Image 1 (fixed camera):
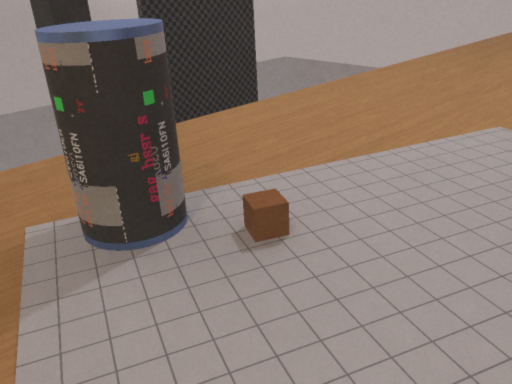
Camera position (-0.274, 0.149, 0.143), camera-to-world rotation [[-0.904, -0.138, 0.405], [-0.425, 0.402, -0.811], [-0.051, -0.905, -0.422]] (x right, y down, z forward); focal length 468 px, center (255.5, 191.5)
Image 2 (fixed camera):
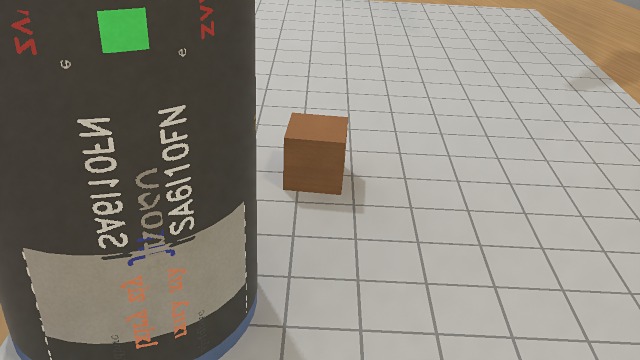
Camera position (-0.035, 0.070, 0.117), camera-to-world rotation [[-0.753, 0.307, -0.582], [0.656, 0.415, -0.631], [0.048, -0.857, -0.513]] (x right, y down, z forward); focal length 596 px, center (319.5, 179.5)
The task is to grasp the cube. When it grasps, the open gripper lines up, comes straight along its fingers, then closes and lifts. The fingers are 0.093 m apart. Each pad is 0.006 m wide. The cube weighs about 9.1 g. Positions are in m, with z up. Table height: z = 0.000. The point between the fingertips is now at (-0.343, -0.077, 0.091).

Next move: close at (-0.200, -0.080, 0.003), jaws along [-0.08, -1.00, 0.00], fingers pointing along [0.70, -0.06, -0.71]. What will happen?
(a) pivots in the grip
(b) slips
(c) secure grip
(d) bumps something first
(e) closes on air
e
